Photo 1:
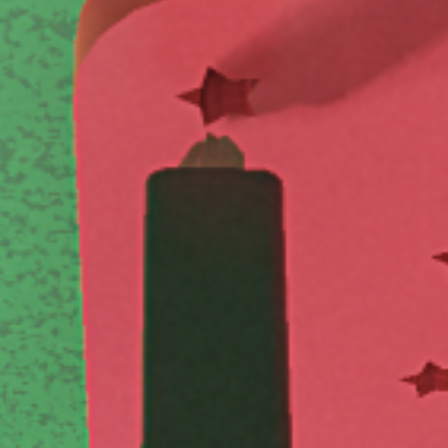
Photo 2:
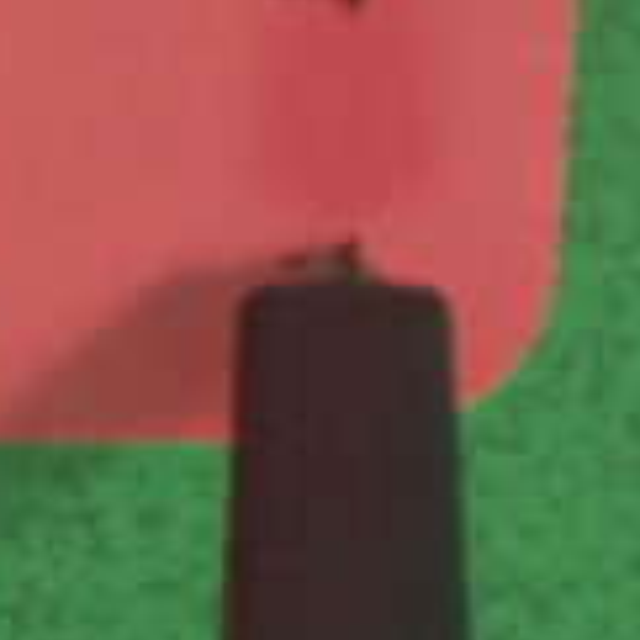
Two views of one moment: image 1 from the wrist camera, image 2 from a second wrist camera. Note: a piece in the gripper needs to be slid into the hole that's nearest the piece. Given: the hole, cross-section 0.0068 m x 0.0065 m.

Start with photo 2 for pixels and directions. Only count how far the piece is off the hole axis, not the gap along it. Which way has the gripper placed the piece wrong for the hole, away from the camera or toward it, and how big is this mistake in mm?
Toward the camera, 2.9 mm.
